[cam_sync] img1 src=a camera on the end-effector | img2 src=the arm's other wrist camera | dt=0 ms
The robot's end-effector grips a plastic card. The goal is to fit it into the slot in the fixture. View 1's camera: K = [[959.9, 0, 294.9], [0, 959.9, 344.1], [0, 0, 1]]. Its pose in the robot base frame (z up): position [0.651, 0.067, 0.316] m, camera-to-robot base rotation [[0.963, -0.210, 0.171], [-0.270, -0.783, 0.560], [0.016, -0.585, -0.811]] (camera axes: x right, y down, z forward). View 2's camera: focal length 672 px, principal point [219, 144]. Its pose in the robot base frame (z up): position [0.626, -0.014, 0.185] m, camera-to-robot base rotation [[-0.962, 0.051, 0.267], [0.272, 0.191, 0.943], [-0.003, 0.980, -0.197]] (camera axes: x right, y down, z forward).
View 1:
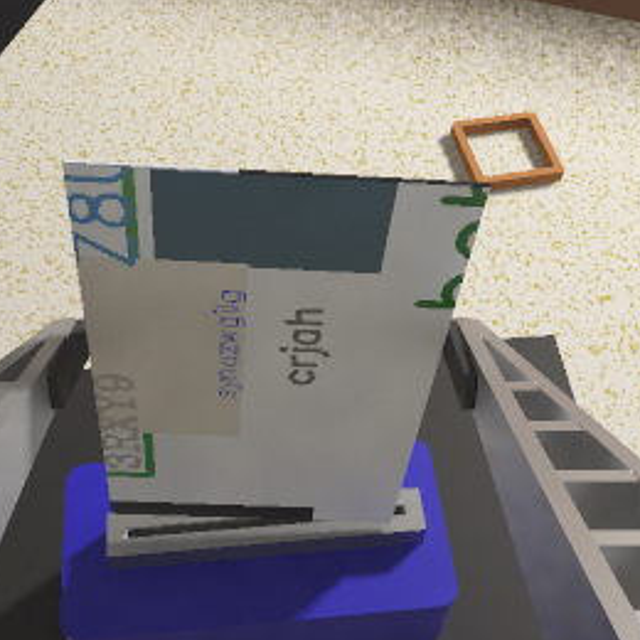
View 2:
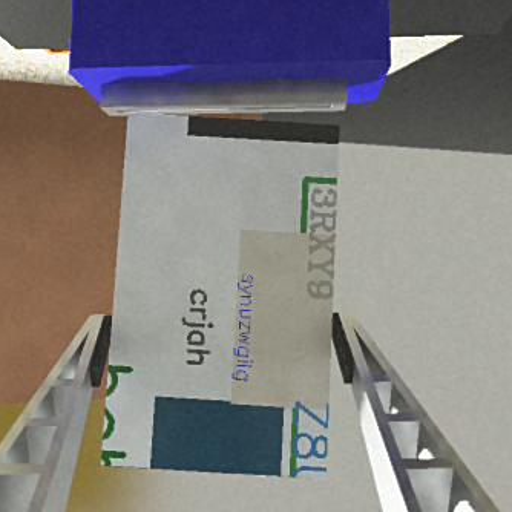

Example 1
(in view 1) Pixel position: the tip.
[252, 516]
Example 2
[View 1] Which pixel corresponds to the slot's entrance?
[266, 521]
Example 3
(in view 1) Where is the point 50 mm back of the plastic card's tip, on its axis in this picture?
[265, 353]
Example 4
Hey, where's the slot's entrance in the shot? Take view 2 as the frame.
[223, 108]
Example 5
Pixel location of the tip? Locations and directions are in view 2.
[233, 118]
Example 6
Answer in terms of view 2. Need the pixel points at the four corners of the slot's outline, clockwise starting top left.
[120, 110], [328, 105], [327, 107], [121, 112]
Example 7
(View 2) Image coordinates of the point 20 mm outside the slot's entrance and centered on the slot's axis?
[222, 186]
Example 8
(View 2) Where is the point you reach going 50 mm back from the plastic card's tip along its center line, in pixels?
[222, 318]
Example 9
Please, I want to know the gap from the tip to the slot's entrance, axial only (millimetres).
2.7 mm
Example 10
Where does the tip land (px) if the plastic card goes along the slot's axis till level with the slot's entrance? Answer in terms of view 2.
[233, 108]
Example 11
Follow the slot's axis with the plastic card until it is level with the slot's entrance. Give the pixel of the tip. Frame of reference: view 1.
[252, 522]
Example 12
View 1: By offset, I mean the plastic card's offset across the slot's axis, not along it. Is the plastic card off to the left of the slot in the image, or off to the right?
It's off to the left.
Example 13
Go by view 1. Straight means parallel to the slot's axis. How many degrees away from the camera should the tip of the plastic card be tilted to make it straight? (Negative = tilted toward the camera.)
4°
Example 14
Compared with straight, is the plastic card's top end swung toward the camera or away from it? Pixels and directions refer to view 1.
The top end is swung away from the camera.
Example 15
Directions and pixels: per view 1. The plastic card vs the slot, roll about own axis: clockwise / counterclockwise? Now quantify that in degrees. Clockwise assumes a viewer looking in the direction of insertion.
Clockwise, 6 degrees
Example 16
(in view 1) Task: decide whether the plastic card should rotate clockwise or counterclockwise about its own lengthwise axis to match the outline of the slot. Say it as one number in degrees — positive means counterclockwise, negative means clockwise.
6
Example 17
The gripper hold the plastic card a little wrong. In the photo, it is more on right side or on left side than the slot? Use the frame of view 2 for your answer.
Right side
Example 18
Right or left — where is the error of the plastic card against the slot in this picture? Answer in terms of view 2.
Right
